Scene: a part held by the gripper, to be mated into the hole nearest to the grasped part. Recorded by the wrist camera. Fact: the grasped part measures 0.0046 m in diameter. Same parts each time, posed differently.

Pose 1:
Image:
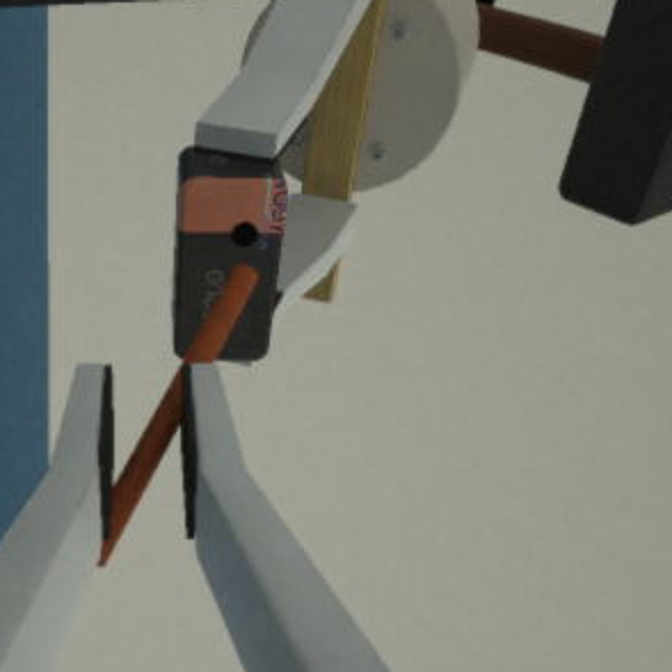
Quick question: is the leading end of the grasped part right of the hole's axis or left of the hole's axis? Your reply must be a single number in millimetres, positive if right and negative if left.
-0.8
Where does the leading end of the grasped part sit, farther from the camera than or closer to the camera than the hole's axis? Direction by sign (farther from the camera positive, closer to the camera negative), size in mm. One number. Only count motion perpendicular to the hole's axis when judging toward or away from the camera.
3.0
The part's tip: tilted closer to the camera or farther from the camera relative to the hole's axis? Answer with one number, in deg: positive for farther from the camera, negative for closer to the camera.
-14
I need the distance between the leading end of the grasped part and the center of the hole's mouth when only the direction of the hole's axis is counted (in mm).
8.7 mm

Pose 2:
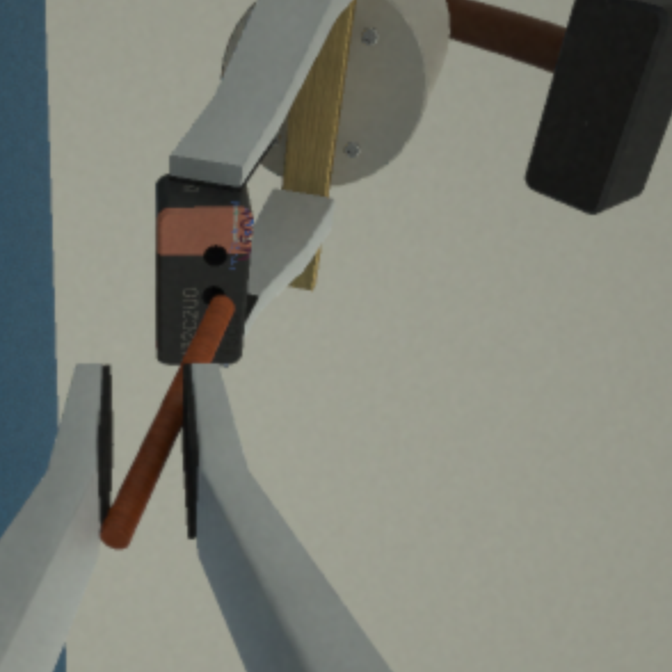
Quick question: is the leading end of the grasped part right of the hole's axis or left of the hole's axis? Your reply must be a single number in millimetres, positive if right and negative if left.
0.2
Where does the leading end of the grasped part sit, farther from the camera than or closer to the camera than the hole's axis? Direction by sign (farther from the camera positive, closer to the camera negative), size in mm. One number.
-1.1
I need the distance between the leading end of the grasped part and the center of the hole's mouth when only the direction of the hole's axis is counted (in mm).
19.9 mm

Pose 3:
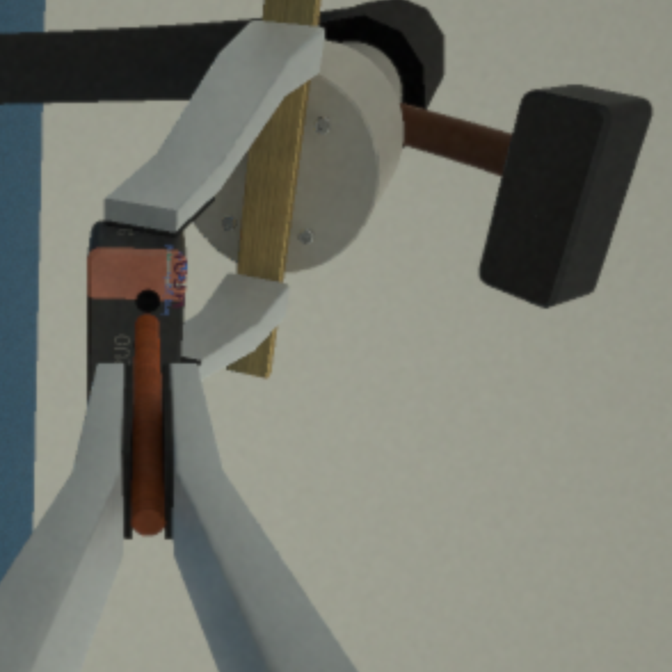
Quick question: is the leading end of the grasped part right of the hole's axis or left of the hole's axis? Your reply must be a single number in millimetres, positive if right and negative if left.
-0.2
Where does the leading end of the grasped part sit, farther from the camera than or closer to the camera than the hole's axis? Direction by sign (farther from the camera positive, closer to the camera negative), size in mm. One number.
2.3
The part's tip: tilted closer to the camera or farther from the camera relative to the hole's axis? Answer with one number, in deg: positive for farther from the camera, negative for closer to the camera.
0
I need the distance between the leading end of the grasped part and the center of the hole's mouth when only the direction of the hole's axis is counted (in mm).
5.5 mm

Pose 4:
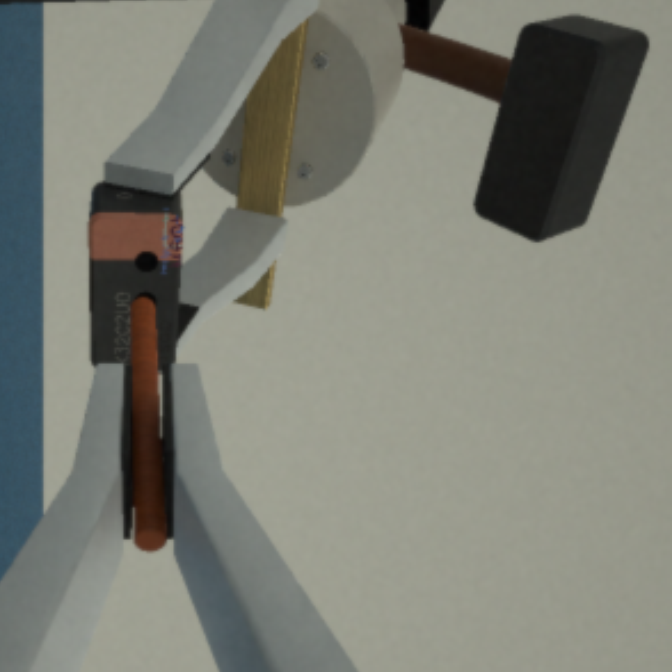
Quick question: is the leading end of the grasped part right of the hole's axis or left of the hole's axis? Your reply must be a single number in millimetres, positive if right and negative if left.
-0.8
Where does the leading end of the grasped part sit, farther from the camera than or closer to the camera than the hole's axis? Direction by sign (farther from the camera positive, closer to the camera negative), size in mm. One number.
-1.4
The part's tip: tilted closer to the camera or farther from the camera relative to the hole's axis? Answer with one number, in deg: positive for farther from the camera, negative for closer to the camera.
0
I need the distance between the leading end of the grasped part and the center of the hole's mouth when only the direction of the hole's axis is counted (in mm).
20.2 mm

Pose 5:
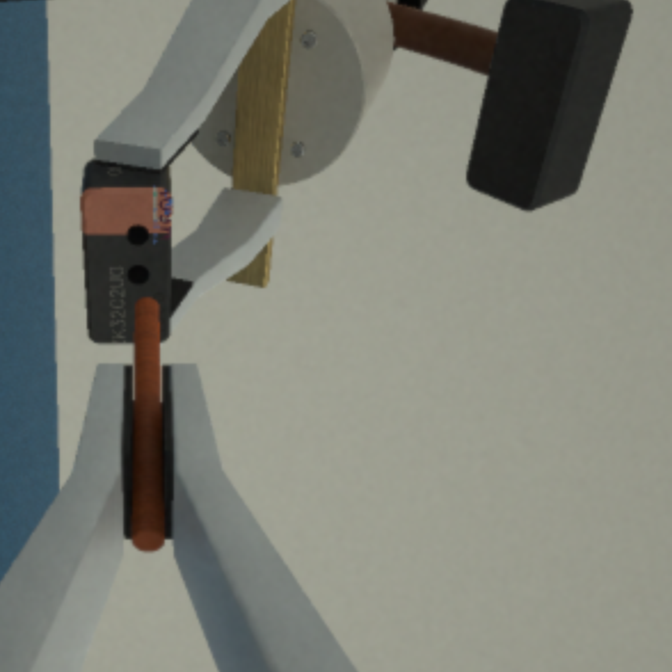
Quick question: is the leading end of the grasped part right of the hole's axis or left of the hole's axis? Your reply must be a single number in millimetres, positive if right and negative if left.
1.8
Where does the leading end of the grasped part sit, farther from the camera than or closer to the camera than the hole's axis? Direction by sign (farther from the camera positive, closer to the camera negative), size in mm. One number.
-0.3
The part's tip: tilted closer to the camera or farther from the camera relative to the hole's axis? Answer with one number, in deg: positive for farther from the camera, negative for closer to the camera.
0
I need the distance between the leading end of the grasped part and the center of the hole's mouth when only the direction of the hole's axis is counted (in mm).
29.4 mm

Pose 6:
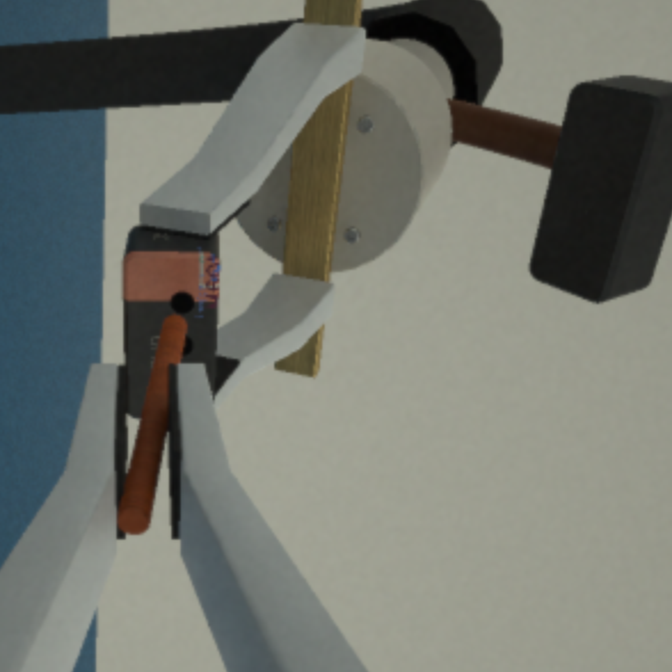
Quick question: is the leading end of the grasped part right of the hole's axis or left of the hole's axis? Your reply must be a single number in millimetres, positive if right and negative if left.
-1.1
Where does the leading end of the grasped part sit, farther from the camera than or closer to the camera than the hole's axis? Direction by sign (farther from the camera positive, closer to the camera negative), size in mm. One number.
0.1
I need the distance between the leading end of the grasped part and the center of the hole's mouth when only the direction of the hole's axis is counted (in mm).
10.2 mm

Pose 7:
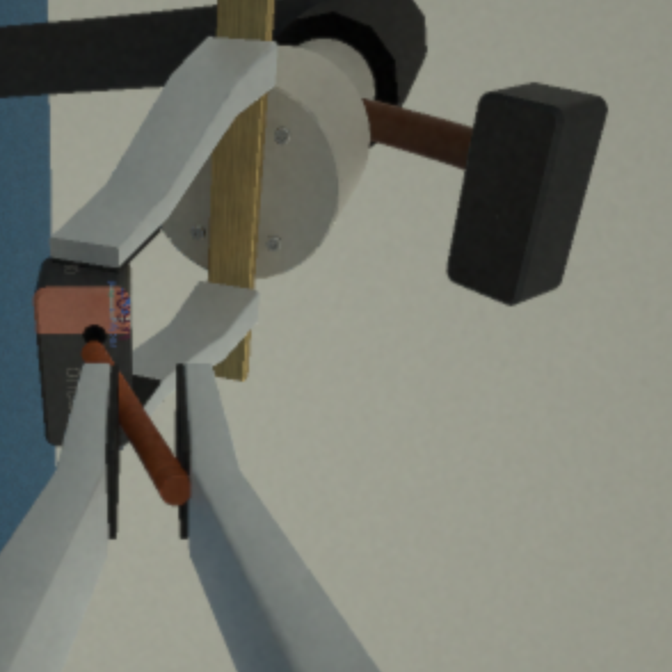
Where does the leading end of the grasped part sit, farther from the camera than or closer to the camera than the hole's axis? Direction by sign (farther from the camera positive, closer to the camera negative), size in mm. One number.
-1.6
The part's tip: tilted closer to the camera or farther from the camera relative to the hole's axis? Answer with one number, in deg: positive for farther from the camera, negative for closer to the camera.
13
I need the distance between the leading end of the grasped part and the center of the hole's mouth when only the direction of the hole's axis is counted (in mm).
9.9 mm

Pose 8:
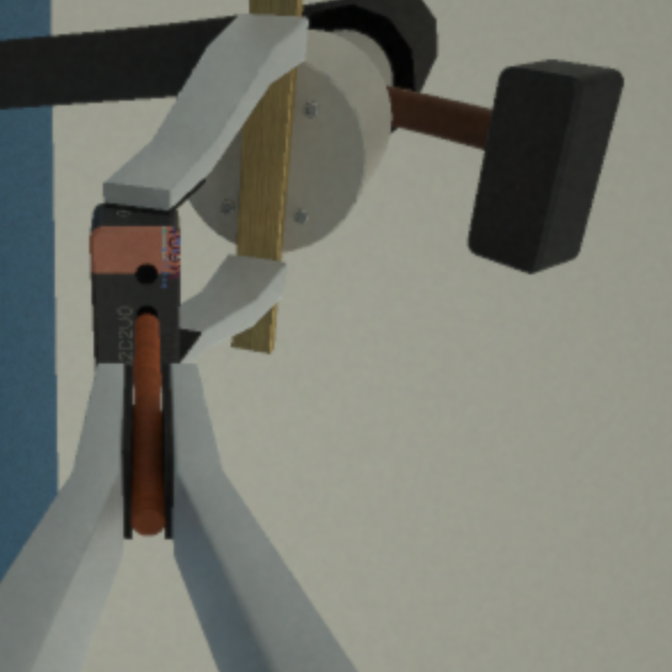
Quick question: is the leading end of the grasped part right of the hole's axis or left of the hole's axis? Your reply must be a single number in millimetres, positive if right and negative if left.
0.0
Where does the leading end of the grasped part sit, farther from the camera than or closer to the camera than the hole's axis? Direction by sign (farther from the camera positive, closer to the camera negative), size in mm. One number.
0.0
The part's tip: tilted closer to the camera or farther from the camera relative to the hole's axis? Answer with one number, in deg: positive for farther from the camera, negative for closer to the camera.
0
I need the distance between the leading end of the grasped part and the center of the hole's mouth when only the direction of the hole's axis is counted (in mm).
24.2 mm
